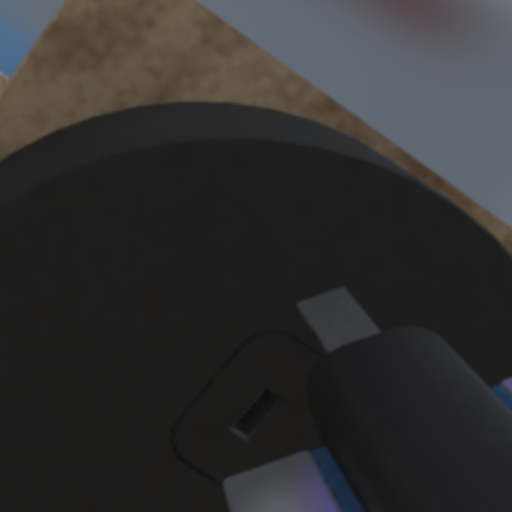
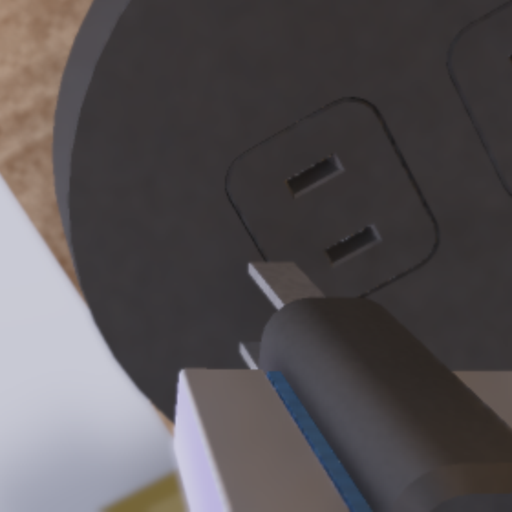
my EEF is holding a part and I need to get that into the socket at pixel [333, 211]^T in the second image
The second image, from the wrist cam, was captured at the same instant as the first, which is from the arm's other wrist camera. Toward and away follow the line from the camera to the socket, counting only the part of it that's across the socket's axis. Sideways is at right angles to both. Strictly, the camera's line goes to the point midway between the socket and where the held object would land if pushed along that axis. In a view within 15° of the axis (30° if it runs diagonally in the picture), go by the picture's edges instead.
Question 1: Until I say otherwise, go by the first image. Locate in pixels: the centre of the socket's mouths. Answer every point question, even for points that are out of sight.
(293, 437)
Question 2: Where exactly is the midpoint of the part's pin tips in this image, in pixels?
(335, 339)
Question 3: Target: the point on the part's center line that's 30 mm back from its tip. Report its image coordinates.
(455, 508)
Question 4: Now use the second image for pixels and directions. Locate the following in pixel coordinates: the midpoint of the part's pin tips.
(265, 306)
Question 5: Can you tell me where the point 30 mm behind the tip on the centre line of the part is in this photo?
(381, 458)
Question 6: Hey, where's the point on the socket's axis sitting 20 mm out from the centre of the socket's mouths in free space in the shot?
(416, 282)
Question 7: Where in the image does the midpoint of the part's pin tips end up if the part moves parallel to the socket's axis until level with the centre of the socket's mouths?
(259, 297)
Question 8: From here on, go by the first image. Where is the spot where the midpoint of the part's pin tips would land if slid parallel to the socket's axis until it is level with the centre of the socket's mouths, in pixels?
(328, 330)
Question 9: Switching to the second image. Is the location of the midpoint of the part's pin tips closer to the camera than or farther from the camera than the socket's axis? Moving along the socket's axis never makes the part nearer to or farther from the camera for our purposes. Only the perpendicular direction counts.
Farther
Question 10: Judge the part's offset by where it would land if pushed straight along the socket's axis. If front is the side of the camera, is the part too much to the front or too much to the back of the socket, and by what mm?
Too much to the back, 3.4 mm.
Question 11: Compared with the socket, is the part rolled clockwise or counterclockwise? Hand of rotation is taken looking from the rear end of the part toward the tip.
Clockwise
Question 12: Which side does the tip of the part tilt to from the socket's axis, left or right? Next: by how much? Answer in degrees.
Left, 0.9 degrees
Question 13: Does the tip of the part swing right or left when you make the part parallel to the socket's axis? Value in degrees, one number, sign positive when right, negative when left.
0.9
